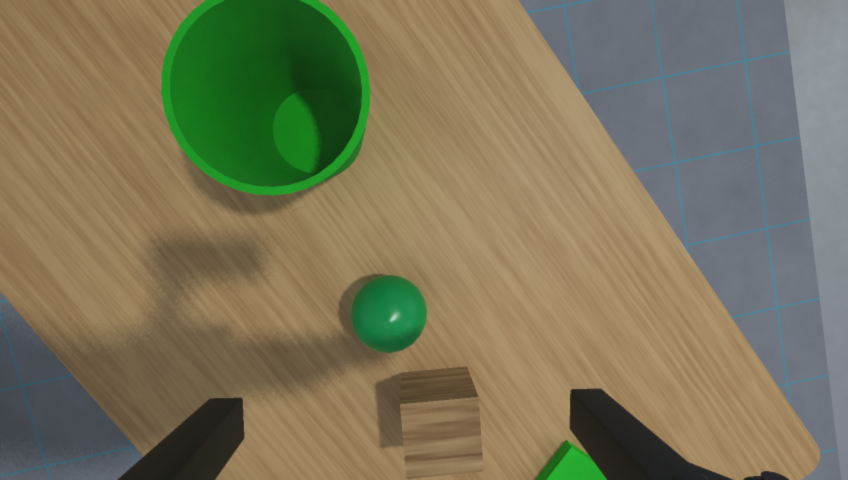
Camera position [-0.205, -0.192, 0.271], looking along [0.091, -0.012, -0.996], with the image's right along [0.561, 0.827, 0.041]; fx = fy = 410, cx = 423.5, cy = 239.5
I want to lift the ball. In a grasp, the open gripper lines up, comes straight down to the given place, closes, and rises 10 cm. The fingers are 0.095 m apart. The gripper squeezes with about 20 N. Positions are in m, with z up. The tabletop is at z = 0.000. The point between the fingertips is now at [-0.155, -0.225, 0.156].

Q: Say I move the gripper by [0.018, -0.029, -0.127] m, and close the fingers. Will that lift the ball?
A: No

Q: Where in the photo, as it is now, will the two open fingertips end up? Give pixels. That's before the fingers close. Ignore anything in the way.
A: [304, 360] and [462, 356]

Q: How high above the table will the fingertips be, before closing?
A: 0.029 m
